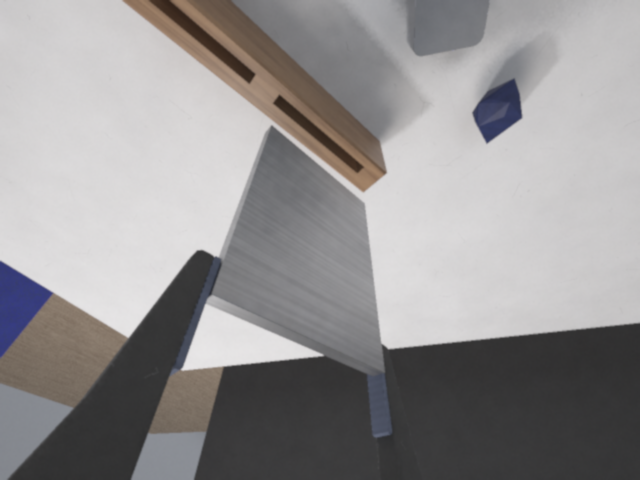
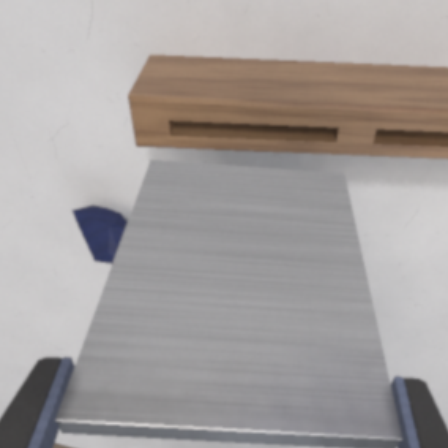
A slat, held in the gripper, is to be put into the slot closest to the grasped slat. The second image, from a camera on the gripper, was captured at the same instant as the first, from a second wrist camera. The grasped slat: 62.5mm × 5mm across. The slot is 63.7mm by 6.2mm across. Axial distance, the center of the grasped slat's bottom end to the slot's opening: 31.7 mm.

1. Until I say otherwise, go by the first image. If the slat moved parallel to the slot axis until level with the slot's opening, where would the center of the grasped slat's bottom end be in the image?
(321, 140)
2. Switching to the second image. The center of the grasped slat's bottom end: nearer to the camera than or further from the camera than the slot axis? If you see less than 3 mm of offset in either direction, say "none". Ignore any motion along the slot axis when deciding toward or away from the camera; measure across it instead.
none
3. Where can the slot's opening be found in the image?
(253, 131)
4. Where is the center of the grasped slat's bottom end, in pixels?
(247, 173)
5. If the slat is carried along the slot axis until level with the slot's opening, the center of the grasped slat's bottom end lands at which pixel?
(250, 127)
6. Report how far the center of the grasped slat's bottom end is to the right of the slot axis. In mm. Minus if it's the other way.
-1
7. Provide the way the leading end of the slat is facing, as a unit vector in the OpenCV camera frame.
[0.02, -0.68, 0.73]
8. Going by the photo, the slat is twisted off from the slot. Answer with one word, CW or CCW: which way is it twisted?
CW
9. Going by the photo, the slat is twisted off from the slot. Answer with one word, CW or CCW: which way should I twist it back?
CCW
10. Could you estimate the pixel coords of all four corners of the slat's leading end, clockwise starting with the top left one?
(150, 159), (344, 173), (341, 186), (152, 172)
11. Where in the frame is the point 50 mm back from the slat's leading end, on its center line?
(240, 282)
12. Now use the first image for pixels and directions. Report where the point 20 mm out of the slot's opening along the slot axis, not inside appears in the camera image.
(320, 155)
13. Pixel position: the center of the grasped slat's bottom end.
(319, 170)
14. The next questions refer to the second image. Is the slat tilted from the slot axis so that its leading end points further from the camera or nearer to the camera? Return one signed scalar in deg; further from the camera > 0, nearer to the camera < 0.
0.0
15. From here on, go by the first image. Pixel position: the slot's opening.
(322, 137)
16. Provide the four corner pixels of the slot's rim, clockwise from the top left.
(279, 94), (364, 167), (357, 173), (272, 103)
